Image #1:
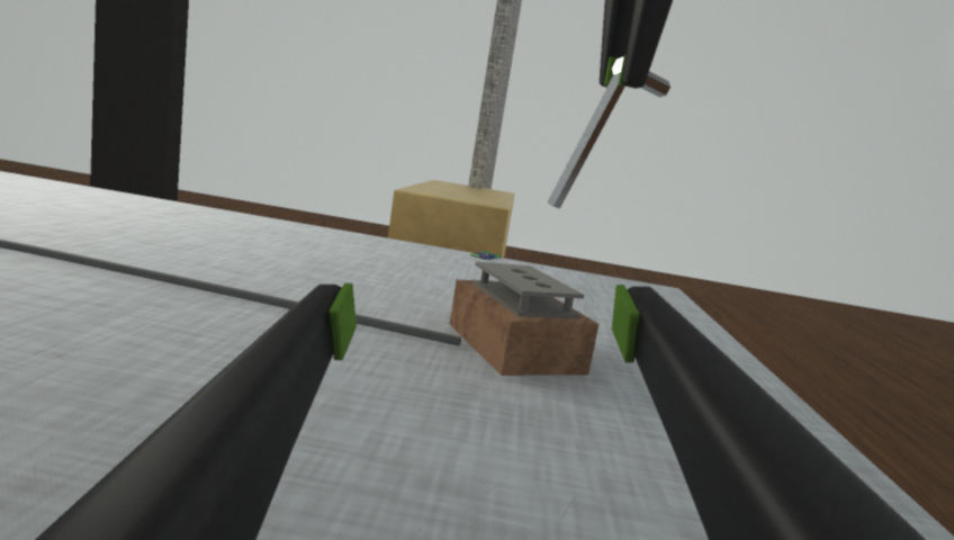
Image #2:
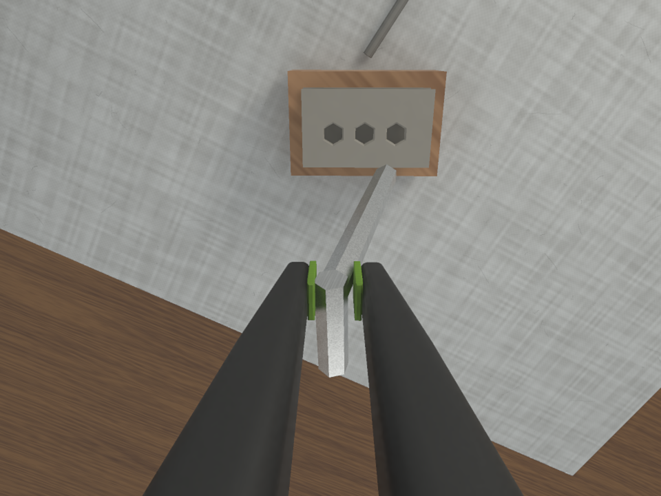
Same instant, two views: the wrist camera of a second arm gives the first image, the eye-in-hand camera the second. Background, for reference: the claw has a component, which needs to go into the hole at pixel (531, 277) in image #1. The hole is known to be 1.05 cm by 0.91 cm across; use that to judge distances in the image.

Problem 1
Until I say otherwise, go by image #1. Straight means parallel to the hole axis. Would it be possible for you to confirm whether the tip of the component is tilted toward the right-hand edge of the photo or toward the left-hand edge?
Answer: It is tilted toward the left-hand edge.

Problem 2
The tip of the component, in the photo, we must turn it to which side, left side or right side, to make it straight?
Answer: right

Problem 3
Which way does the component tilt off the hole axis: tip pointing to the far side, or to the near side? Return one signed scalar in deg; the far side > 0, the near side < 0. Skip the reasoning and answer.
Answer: +9

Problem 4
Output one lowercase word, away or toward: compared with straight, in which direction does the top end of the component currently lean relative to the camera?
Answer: toward

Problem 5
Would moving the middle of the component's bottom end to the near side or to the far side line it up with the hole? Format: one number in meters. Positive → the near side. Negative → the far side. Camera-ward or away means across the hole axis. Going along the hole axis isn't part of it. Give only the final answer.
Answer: +0.0115

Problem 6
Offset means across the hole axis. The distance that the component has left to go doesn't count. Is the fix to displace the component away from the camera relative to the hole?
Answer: No

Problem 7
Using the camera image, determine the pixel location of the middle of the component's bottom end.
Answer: (553, 205)

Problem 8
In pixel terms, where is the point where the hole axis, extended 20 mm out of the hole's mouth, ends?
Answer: (537, 244)

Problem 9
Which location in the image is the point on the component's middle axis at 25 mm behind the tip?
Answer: (573, 166)

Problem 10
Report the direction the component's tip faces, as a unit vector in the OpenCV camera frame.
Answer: [-0.42, 0.84, 0.36]

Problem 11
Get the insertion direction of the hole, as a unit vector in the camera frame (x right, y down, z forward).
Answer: [-0.16, 0.97, 0.20]

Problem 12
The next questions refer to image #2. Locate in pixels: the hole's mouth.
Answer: (364, 134)

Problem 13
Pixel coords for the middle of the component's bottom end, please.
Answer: (386, 174)

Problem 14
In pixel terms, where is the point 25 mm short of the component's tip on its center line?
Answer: (374, 200)

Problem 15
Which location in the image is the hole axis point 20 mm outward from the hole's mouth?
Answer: (366, 140)

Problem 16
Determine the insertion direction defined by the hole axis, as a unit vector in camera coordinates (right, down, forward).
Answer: [0.01, -0.38, 0.92]

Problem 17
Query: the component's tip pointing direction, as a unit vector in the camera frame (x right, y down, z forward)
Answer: [0.28, -0.53, 0.80]

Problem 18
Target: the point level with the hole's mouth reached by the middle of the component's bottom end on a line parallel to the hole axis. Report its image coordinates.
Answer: (378, 154)

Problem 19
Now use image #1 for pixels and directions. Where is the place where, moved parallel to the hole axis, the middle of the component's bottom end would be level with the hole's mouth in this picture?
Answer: (540, 275)

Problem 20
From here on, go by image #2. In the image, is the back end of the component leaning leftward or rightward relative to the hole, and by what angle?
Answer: Leftward, 16°

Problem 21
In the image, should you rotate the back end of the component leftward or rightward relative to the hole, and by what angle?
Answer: Rightward, 16°
